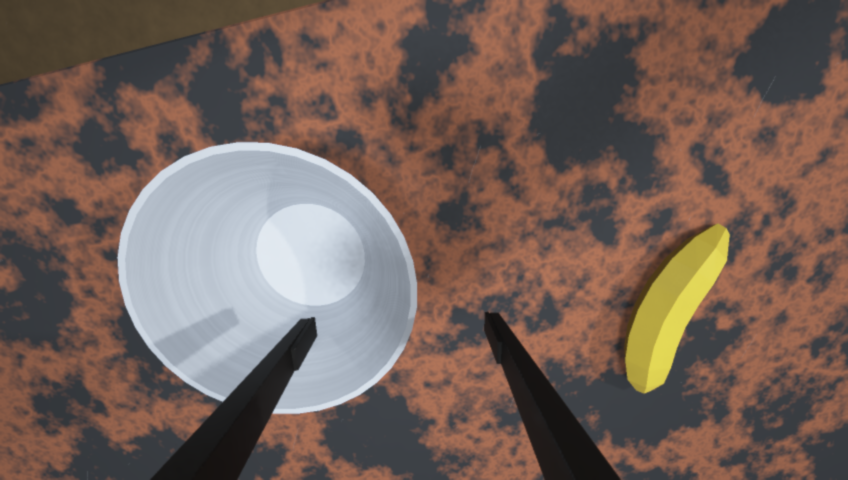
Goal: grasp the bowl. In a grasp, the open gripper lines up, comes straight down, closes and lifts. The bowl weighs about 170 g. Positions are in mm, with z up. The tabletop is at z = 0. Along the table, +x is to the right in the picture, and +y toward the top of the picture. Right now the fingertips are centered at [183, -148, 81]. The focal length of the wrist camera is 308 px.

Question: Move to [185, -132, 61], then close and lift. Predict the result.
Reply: It swings in the fingers, since they grip too far from its center of mass.

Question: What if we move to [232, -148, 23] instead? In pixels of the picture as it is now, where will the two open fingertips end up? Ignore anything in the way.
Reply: [417, 278] and [537, 275]

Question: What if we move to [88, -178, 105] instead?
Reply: [81, 421] and [272, 414]

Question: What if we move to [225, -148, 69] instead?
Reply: [404, 312] and [558, 308]

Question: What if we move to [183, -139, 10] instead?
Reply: [347, 259] and [463, 255]
